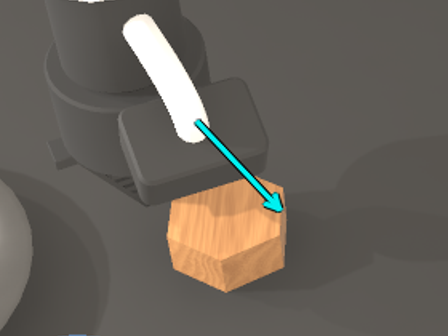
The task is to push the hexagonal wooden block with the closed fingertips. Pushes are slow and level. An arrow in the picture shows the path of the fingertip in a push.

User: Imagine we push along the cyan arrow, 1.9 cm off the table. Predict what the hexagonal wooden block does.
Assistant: It slides, and turns clockwise by about 45° (seen from above).
